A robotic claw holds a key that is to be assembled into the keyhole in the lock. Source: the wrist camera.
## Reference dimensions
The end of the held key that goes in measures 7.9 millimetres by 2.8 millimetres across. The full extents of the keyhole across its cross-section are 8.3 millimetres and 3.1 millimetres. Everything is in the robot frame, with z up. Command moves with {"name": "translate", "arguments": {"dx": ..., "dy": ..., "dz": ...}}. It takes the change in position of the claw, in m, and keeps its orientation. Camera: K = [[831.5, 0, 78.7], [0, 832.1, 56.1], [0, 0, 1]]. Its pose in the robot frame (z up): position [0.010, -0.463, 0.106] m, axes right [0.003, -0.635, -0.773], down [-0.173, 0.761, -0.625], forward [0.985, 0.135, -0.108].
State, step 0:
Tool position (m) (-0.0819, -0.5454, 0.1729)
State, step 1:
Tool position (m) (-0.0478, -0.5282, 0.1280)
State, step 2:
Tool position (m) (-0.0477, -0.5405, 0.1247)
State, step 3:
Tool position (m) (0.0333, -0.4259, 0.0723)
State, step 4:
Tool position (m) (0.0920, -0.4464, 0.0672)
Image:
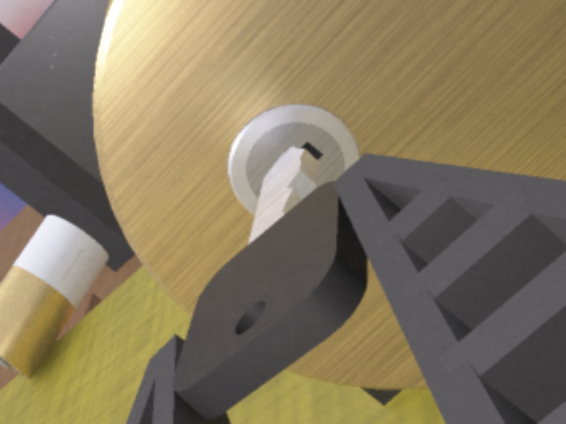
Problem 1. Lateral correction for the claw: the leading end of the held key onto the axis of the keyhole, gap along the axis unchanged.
{"name": "translate", "arguments": {"dx": 0.0002, "dy": 0.0018, "dz": -0.0030}}
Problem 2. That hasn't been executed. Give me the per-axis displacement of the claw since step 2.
(0.1397, 0.0941, -0.0575)
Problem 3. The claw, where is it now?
(0.0920, -0.4464, 0.0672)
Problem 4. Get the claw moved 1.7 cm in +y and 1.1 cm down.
{"name": "translate", "arguments": {"dx": 0.0000, "dy": 0.0170, "dz": -0.0110}}
